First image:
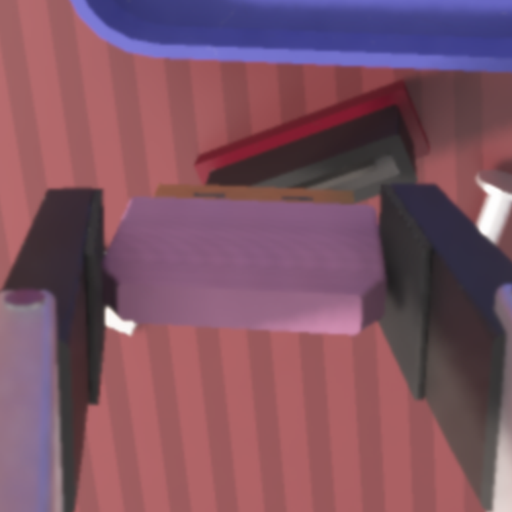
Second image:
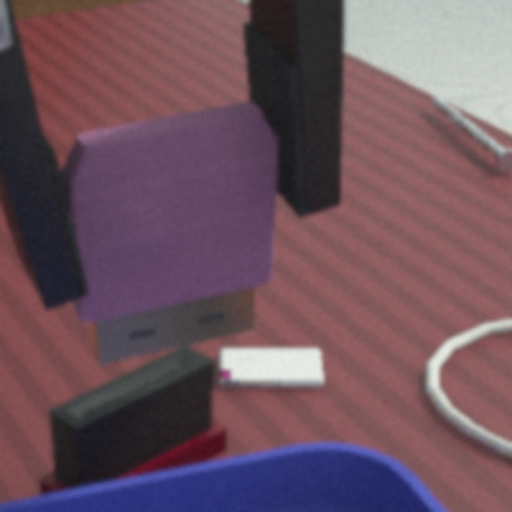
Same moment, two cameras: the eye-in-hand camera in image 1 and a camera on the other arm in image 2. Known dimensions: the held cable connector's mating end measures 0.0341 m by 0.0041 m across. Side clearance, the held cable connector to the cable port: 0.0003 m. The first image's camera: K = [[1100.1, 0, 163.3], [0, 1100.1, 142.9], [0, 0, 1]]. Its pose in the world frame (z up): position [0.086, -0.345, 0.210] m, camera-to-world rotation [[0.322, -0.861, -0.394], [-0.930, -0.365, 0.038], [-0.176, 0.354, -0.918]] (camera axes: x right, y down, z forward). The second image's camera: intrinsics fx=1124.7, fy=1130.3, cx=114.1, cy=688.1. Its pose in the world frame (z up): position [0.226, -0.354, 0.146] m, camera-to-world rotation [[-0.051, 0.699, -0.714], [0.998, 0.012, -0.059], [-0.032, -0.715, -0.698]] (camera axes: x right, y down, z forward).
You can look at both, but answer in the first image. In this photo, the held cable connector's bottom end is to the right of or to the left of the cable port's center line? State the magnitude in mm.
9 mm left
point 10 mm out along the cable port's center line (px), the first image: x=301, y=216

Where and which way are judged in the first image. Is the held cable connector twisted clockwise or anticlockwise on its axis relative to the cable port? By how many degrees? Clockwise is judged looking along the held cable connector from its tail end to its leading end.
24.0 deg clockwise
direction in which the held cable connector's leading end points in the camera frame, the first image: [0.13, -0.30, 0.94]
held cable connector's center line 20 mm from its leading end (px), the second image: x=172, y=252
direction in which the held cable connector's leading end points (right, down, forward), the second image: [0.06, 0.66, 0.75]
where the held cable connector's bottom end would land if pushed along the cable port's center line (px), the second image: x=174, y=384
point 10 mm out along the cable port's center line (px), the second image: x=132, y=341
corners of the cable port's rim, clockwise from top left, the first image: x=213, y=213, x=389, y=151, x=399, y=174, x=223, y=234

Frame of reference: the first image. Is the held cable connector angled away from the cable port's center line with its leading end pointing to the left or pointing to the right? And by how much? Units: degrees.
2.1 deg left

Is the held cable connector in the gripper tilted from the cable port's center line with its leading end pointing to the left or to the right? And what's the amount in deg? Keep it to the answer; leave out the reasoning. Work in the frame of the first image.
2.1 deg left
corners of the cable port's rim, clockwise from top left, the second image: x=64, y=410, x=184, y=353, x=198, y=360, x=79, y=418
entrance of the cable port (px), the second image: x=133, y=384

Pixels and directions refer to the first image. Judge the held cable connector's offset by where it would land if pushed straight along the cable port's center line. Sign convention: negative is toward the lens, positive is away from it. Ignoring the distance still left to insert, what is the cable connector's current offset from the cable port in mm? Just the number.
-2

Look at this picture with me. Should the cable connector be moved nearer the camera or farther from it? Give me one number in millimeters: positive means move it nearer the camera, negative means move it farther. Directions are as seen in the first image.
-2 mm
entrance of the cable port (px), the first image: x=304, y=194
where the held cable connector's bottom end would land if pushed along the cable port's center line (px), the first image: x=259, y=176
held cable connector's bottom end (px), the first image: x=254, y=197

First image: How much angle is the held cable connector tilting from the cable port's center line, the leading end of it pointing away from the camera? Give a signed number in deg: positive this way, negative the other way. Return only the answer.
3.8
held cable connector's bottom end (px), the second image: x=174, y=343

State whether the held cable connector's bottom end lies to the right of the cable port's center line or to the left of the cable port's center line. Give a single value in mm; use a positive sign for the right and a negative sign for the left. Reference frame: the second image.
9
